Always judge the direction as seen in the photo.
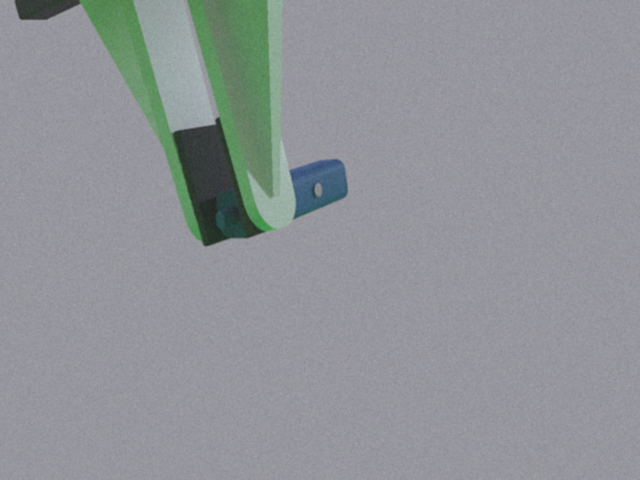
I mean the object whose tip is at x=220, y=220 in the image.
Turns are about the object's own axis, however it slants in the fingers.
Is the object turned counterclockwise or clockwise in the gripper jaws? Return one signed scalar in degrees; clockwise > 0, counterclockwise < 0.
8.7
